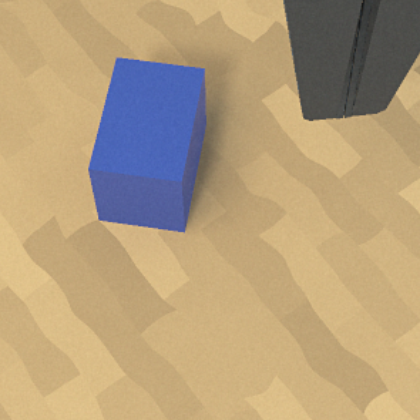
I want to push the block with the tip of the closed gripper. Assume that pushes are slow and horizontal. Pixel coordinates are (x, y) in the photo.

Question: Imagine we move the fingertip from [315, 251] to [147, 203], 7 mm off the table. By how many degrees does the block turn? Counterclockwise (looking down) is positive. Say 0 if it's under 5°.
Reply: -42
